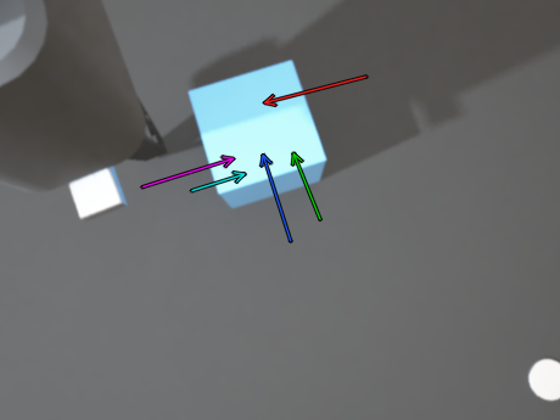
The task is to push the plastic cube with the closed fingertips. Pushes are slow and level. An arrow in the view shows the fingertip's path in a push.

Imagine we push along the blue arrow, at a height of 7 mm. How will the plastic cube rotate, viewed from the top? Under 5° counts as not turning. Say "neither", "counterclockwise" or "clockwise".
neither

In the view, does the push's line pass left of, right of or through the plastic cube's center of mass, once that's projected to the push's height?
Through it

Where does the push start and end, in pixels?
From (290, 241) to (263, 155)
